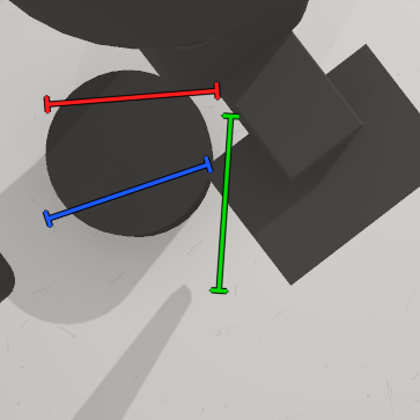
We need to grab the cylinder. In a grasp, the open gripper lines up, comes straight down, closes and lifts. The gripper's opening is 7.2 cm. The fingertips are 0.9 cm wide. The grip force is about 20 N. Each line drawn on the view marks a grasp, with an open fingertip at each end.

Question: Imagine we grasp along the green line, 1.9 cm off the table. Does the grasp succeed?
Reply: No
